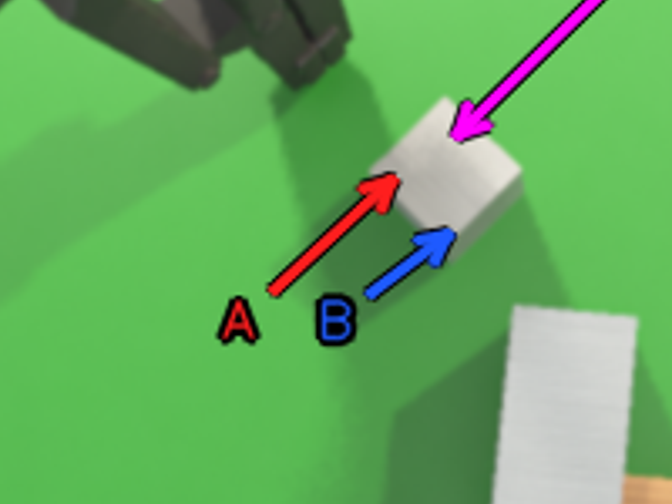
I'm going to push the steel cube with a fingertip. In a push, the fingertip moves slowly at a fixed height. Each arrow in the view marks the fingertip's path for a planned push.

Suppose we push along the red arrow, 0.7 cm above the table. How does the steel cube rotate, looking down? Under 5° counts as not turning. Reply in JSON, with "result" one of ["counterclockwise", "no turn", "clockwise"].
{"result": "clockwise"}
